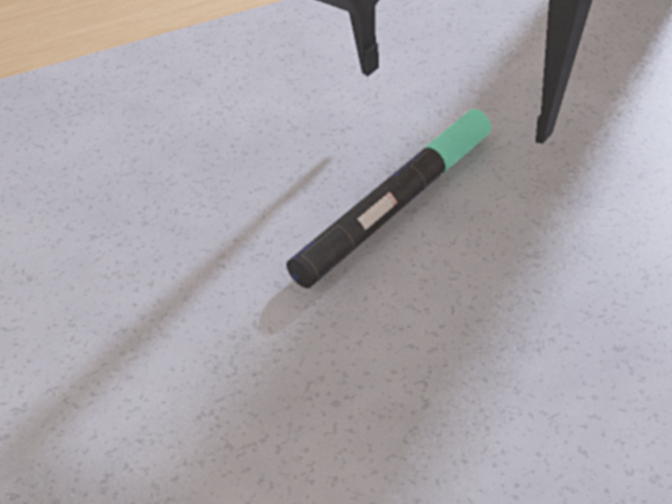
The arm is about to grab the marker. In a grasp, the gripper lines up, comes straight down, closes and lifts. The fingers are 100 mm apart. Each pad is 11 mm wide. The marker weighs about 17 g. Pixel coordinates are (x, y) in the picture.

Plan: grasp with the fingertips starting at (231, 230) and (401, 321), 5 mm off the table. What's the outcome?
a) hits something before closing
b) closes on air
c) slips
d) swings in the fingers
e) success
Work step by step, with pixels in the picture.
Way in: clear.
The fingers overlap it by 11 mm from their tips.
Width at the pads: 15 mm
Once gripped, the pads press on it head-on.
Weight: about 17 g
Center of mass: (396, 191), 65 mm horizontally from the middle of where it's gripped
The pads can hold that.
Answer: e
